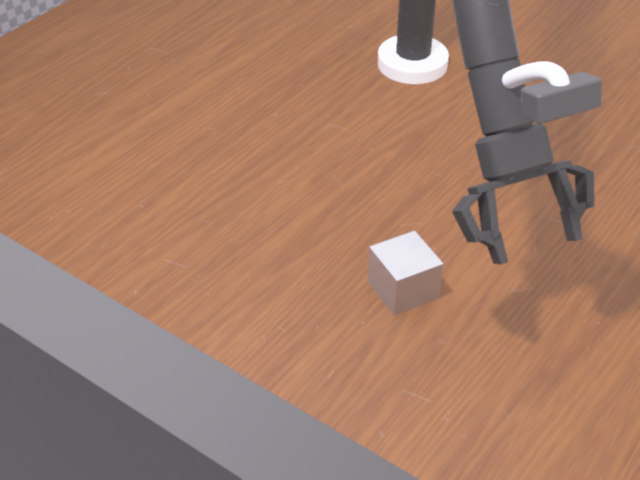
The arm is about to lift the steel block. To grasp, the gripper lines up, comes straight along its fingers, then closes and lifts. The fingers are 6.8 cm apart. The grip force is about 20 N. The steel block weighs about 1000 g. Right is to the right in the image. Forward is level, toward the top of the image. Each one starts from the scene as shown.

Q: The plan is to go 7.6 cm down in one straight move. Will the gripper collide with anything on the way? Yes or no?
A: No

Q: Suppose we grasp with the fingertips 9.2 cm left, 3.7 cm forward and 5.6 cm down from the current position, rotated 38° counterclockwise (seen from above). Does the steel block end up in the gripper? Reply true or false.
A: false

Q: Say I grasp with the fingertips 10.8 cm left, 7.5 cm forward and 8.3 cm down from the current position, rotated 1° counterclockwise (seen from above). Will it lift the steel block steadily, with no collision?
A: Yes.

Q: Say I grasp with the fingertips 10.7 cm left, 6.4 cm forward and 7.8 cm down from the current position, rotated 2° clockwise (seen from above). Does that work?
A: Yes

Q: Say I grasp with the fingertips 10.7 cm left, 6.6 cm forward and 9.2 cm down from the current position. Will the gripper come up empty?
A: No

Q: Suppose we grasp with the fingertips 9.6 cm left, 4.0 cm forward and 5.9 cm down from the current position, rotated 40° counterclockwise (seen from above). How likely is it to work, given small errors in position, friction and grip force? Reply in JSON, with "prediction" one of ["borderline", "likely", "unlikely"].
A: {"prediction": "unlikely"}

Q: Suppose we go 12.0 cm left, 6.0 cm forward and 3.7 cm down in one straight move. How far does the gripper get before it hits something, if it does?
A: All the way

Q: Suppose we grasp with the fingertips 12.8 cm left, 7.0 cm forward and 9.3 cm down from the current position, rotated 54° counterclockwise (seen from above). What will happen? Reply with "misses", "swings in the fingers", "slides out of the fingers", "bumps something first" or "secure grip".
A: slides out of the fingers

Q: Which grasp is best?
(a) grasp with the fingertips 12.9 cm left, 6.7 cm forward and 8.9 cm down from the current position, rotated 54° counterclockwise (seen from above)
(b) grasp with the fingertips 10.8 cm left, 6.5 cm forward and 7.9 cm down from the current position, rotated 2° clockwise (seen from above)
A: (b)

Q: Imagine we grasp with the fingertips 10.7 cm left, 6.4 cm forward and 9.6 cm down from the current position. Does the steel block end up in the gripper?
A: Yes.
